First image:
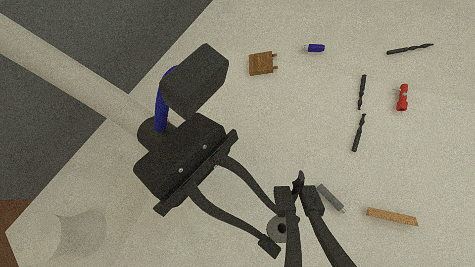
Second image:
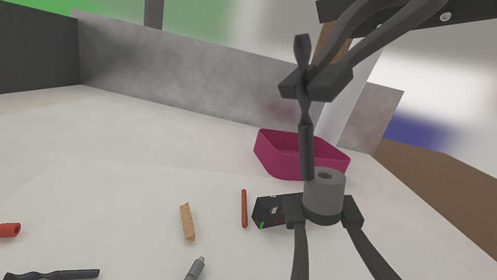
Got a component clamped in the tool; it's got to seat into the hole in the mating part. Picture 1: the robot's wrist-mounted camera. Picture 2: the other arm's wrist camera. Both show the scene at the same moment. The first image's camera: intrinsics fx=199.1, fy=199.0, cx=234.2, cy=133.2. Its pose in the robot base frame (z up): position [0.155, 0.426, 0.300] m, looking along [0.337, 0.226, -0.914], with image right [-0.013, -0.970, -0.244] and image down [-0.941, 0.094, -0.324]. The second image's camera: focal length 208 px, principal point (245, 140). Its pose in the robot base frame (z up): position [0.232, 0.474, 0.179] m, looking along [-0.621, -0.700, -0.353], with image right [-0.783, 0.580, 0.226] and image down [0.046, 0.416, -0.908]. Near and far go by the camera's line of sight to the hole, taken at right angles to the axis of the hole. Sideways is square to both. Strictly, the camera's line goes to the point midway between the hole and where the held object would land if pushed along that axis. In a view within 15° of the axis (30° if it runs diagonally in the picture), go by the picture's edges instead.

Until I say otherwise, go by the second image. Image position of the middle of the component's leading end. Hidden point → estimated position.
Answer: (307, 178)
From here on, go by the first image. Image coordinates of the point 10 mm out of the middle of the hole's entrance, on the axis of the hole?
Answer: (284, 227)
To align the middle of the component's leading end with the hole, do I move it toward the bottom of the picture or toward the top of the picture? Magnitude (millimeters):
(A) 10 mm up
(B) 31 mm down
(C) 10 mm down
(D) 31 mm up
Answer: C
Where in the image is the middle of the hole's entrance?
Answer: (282, 228)
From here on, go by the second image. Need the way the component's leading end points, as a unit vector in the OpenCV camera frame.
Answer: [0.15, 0.91, 0.40]
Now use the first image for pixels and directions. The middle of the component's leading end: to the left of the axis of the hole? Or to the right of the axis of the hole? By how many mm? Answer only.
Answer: right, 3 mm
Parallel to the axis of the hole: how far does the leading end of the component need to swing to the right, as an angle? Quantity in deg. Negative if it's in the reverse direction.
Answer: -0.1
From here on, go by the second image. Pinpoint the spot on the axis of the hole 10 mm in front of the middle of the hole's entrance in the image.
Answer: (326, 156)
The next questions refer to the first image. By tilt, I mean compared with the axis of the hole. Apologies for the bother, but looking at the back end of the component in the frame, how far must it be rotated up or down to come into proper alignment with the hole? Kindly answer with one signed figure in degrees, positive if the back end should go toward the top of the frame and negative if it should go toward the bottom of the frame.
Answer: -9.5°
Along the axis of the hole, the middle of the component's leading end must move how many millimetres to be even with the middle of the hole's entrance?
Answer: 1 mm
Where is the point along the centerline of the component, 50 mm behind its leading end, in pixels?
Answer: (297, 185)
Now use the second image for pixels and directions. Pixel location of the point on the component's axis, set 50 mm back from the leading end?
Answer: (303, 67)
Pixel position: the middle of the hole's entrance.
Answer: (324, 174)
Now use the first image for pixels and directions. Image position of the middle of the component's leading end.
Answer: (284, 212)
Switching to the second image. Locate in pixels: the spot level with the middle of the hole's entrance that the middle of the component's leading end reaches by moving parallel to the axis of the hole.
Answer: (307, 179)
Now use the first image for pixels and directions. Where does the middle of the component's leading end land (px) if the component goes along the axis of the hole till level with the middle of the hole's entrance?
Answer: (284, 212)
